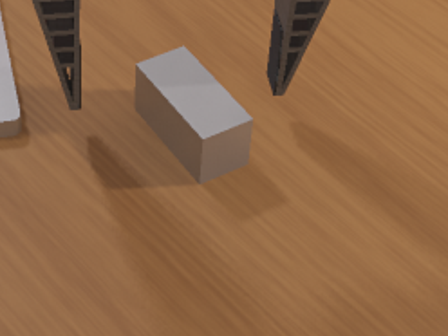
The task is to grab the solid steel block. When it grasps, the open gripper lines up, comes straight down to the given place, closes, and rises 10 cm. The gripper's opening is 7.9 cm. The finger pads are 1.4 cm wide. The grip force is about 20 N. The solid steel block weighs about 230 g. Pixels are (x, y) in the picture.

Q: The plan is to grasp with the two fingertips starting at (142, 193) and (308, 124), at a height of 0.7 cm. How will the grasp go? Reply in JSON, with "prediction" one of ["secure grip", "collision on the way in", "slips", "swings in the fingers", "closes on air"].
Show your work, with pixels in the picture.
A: Way in: clear.
The fingers overlap it by 1.8 cm from their tips.
Width at the pads: 2.3 cm
Once gripped, the pads press on it head-on.
Weight: about 230 g
Center of mass: (191, 113), 2.3 cm horizontally from the middle of where it's gripped
The pads can hold that.
Answer: {"prediction": "secure grip"}
